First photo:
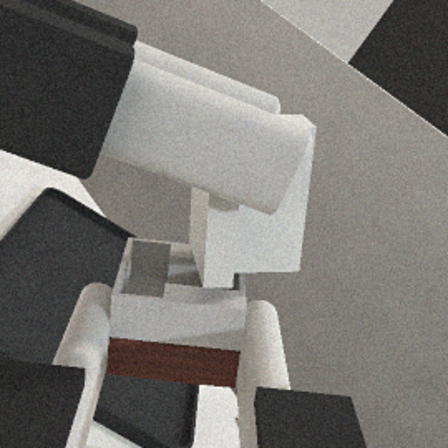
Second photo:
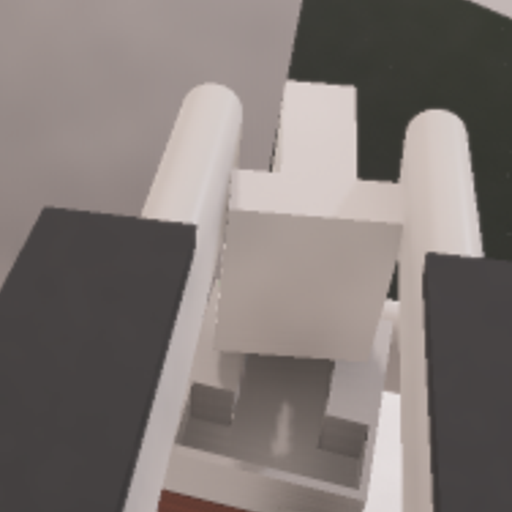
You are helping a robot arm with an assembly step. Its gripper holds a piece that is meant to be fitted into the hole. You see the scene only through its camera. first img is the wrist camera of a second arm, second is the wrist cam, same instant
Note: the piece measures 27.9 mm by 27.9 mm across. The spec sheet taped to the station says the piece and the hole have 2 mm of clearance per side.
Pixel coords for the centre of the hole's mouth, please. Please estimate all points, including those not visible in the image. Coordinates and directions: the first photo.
(182, 270)

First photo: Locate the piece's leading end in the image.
(244, 262)

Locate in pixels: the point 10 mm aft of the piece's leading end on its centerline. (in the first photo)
(247, 229)

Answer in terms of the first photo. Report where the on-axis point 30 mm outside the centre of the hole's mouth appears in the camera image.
(193, 169)

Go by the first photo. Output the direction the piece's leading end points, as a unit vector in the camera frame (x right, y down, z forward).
[-0.05, 0.93, 0.37]

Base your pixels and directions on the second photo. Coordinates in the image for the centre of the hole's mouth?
(285, 381)

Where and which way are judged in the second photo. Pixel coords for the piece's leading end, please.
(293, 287)

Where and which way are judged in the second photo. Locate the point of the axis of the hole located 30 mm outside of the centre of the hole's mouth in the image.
(306, 278)

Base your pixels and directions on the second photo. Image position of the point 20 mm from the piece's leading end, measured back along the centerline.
(305, 223)

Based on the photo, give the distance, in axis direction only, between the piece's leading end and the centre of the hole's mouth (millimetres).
3.4

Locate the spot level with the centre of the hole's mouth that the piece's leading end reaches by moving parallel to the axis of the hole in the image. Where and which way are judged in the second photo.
(291, 298)

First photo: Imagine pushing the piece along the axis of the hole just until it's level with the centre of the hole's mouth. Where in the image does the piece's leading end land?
(243, 272)

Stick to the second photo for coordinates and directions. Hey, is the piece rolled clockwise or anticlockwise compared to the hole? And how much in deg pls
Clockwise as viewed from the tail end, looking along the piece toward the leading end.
9.9° anticlockwise

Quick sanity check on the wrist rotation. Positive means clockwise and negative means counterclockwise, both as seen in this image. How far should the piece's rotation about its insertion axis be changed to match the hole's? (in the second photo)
9.9°

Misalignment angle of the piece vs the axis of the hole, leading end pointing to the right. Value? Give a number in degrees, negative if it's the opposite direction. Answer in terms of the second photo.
0.2

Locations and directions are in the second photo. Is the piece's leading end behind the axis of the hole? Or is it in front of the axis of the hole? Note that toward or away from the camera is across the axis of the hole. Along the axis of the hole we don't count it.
Behind

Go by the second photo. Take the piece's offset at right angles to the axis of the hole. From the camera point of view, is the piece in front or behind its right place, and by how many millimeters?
Behind, 17.2 mm

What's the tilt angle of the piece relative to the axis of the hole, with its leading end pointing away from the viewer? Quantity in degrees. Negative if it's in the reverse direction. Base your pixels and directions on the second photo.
3.0

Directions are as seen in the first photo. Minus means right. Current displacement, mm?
-17.0 mm
